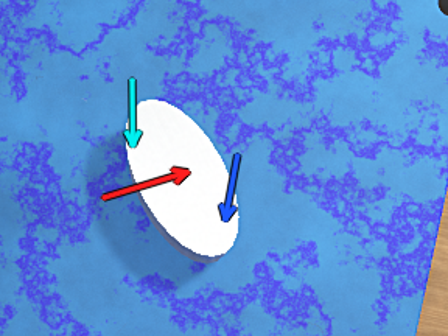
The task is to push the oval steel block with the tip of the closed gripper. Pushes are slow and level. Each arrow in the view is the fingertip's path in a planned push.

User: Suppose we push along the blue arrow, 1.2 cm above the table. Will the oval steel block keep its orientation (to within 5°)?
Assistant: No.
